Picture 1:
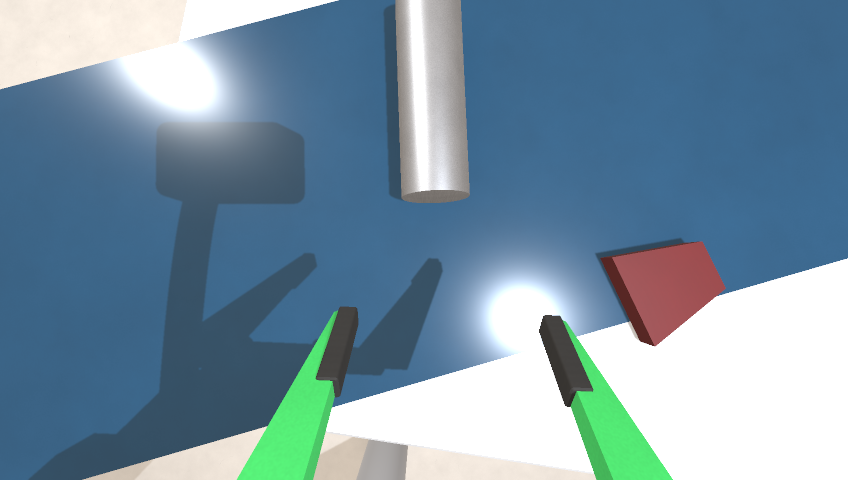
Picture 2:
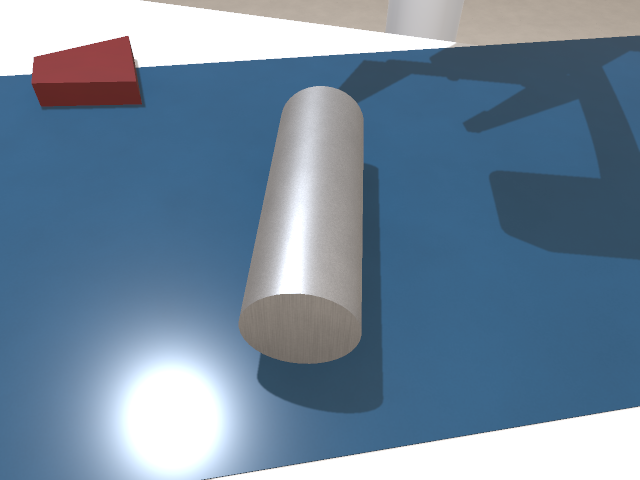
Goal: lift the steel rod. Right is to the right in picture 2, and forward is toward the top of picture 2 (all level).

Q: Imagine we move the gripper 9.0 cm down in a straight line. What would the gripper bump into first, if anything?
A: Nothing
